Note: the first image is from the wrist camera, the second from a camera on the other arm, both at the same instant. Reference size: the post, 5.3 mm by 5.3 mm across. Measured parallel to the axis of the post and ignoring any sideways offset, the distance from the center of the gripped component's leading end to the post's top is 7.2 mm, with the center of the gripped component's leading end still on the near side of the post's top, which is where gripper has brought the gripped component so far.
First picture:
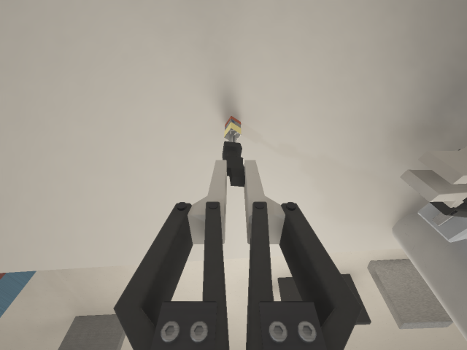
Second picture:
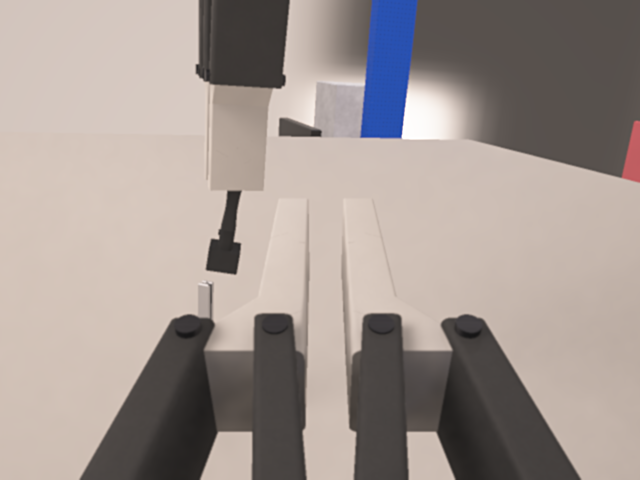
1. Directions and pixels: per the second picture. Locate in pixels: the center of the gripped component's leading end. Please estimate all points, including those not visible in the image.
(222, 266)

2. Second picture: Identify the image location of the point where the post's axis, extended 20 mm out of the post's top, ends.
(206, 240)

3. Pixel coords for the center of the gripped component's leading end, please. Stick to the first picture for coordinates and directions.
(231, 149)

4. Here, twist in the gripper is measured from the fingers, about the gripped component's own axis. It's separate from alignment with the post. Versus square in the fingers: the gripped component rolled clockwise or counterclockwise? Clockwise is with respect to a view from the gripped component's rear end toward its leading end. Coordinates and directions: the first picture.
clockwise

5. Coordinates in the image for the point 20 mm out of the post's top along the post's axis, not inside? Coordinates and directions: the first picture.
(232, 165)

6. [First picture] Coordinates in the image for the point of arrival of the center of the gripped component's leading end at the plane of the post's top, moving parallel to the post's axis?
(231, 145)

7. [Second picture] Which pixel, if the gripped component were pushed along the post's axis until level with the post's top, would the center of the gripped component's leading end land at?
(221, 281)

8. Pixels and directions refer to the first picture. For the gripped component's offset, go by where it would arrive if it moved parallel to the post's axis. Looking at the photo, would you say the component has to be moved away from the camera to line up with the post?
Yes

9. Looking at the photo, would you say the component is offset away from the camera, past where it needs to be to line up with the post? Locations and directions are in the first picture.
No

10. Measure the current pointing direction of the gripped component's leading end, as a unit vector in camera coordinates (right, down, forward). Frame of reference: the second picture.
[-0.20, 0.91, 0.35]

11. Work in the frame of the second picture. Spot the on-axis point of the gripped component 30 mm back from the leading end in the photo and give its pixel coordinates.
(231, 205)

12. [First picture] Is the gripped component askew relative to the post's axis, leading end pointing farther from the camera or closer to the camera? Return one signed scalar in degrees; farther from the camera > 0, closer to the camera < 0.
7

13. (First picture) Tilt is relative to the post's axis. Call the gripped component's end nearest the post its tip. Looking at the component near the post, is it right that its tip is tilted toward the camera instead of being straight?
No

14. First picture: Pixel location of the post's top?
(232, 152)

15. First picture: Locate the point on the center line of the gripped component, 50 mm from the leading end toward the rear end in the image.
(238, 180)

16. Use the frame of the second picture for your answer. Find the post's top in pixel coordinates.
(206, 282)

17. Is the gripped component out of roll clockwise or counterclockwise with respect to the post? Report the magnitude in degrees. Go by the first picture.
counterclockwise, 24°

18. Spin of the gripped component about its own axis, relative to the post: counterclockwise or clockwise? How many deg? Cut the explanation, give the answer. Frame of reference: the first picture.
counterclockwise, 24°

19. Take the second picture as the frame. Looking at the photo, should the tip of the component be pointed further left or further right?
It should be pointed further right.

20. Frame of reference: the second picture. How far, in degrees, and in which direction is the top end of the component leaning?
7° to the right
